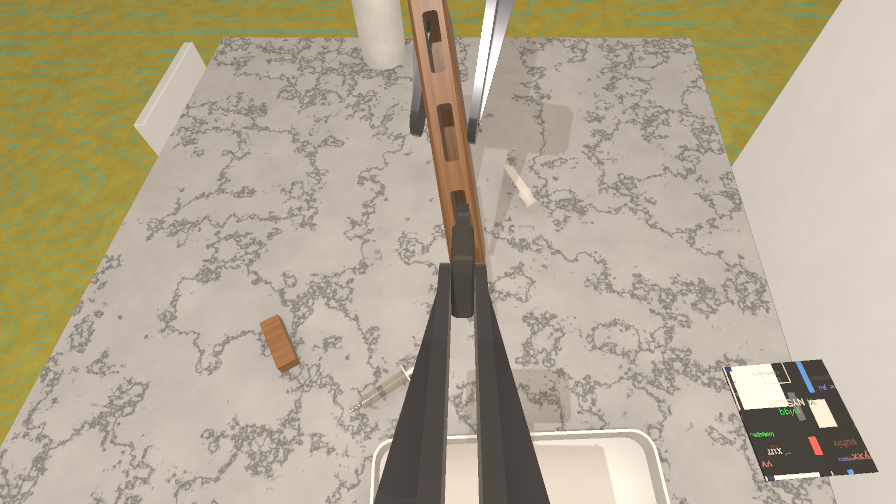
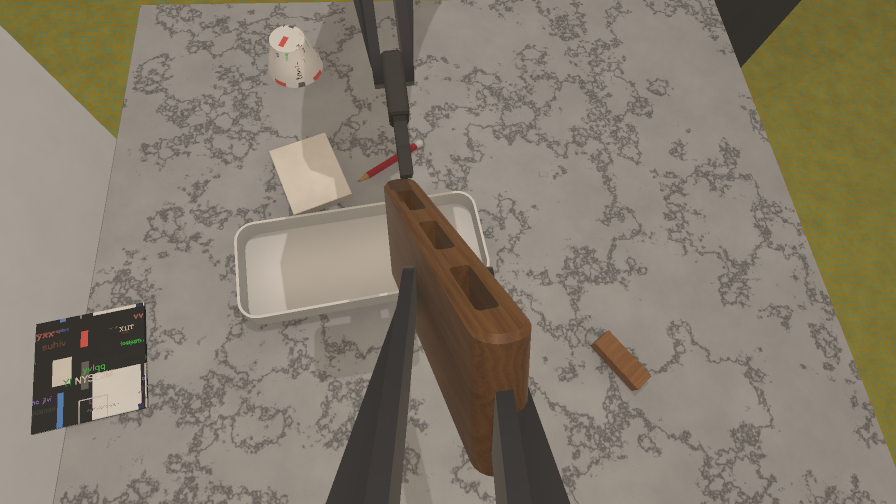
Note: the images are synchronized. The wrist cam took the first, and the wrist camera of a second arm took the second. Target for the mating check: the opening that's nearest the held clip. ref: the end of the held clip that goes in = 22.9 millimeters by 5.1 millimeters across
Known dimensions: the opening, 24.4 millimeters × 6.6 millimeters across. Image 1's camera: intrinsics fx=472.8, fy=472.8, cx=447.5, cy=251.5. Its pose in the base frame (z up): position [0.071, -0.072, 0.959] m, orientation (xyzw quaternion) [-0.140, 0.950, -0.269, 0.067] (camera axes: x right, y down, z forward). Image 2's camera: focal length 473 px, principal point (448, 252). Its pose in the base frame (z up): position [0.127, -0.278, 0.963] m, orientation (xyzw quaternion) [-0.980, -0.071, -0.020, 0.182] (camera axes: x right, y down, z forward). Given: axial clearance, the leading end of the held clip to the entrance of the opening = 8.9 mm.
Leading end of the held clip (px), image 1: (462, 225)
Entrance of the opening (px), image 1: (461, 217)
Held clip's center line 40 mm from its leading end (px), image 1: (462, 280)
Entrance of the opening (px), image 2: (411, 199)
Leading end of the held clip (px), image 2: (406, 177)
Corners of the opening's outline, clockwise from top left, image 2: (397, 191), (412, 189), (426, 208), (410, 210)
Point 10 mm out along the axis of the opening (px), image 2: (409, 175)
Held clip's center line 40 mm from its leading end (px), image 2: (393, 75)
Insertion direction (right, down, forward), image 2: [0.03, 0.90, 0.44]
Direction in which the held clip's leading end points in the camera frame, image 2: [0.12, 0.99, 0.09]
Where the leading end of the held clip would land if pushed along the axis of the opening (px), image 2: (408, 197)
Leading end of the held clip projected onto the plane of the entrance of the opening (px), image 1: (463, 222)
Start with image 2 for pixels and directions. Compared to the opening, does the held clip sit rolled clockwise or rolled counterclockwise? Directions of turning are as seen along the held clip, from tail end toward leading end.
Clockwise
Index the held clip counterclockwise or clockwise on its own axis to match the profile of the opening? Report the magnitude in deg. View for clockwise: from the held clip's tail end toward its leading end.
Counterclockwise, 9.5°
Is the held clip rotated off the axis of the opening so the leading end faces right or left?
Right
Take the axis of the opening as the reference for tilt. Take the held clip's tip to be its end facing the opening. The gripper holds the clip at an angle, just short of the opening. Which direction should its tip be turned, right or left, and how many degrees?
Left, 3.4 degrees
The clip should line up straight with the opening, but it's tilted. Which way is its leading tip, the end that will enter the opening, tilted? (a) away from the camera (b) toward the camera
b
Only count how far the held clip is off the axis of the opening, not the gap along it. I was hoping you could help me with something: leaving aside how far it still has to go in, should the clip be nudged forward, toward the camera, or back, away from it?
forward
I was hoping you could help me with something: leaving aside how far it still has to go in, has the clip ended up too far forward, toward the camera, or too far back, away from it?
back
